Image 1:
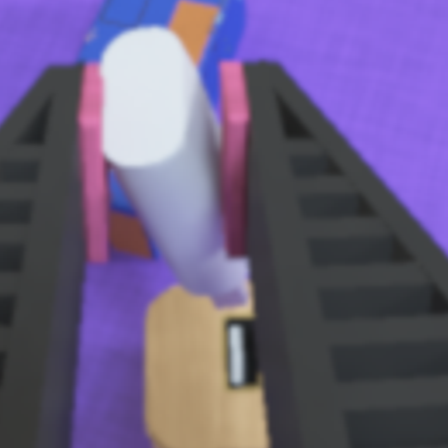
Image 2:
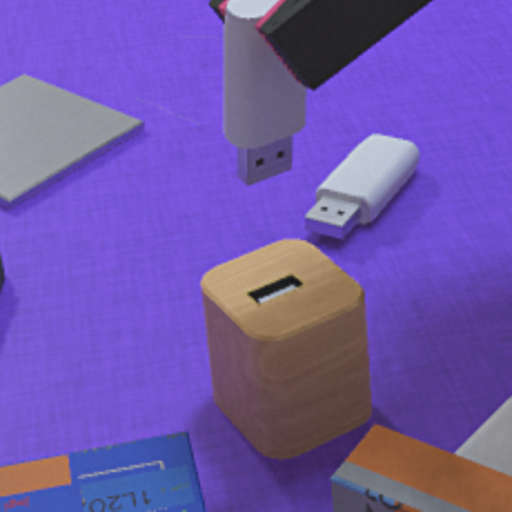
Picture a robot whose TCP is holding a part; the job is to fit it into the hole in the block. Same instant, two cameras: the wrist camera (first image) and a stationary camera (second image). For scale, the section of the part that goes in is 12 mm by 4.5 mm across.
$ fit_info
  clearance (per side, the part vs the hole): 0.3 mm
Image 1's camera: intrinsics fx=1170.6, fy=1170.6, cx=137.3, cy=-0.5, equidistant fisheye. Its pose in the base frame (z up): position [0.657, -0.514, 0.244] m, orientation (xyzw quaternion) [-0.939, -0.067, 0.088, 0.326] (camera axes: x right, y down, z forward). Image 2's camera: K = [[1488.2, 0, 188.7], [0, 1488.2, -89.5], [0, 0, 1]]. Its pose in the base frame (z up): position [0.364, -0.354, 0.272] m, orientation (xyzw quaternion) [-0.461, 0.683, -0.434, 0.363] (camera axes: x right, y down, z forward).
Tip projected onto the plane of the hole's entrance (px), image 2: (275, 289)
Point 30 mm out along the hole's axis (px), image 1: (232, 274)
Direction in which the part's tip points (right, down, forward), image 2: [0.01, 0.88, 0.48]
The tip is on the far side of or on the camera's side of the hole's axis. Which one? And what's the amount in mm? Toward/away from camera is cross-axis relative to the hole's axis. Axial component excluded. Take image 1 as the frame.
0 mm
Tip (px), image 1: (230, 269)
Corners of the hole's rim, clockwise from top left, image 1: (224, 318), (255, 316), (259, 387), (227, 389)
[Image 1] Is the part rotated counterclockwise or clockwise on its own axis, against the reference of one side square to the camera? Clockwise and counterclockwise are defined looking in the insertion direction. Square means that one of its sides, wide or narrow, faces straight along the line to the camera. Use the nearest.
Clockwise
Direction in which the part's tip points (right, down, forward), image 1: [0.27, 0.60, 0.75]
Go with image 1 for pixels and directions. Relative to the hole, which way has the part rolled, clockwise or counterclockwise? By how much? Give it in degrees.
0.0°
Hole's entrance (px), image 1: (241, 352)
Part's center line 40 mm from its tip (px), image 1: (155, 121)
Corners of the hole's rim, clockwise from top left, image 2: (246, 293), (292, 274), (304, 284), (257, 304)
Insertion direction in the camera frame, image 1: [0.12, 0.62, 0.77]
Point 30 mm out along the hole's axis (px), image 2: (265, 177)
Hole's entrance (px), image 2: (275, 289)
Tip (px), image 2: (264, 173)
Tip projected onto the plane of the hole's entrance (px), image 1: (240, 351)
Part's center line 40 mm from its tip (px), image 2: (266, 22)
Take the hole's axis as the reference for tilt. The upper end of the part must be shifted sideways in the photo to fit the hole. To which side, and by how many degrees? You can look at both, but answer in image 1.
Right, 8.8°
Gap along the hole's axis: 31 mm
